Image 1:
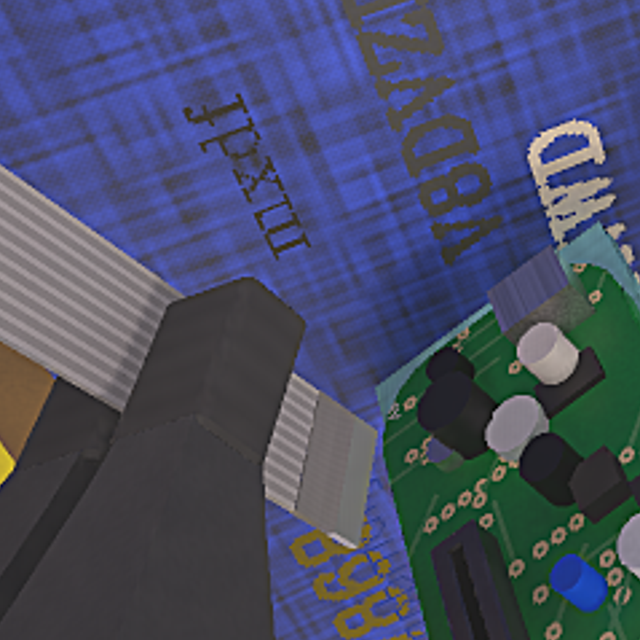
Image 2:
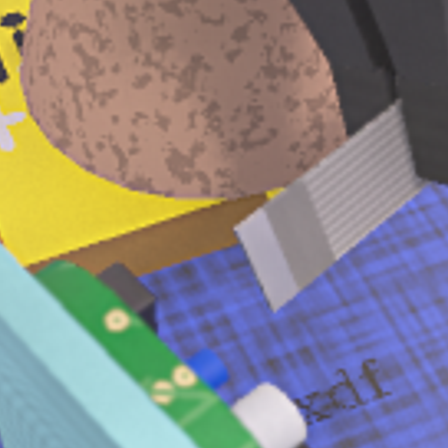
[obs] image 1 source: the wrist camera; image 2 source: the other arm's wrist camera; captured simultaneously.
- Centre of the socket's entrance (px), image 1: (467, 594)
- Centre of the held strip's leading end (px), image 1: (364, 488)
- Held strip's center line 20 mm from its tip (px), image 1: (237, 405)
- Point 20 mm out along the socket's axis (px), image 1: (351, 509)
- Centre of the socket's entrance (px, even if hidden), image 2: (141, 325)
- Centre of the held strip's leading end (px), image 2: (253, 271)
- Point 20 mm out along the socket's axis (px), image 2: (281, 225)
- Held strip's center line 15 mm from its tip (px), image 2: (348, 195)
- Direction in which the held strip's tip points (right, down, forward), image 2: [-0.76, 0.59, -0.27]
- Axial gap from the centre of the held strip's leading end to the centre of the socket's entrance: 16.3 mm
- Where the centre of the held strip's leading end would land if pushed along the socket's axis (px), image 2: (142, 352)
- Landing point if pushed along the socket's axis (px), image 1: (455, 556)
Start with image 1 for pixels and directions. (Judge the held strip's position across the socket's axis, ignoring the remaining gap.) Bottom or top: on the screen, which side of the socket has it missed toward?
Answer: top
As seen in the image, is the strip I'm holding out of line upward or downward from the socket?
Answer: upward
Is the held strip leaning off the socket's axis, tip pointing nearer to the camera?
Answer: No
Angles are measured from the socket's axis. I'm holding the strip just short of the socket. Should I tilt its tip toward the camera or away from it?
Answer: Toward the camera.
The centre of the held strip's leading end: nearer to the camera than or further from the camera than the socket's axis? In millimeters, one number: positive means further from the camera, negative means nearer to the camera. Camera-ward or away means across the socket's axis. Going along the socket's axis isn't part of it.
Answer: 4.9
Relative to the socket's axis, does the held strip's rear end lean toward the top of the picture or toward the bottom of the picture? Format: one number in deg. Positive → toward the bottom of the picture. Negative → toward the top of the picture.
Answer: 2.6
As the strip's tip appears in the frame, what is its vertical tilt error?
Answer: Tip tilted up
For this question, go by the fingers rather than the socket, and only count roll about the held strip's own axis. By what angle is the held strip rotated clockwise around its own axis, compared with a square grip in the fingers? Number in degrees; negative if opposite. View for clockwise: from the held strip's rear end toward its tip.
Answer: 0.2
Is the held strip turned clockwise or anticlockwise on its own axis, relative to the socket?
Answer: Clockwise
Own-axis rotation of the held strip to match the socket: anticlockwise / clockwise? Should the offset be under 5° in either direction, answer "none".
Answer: Anticlockwise
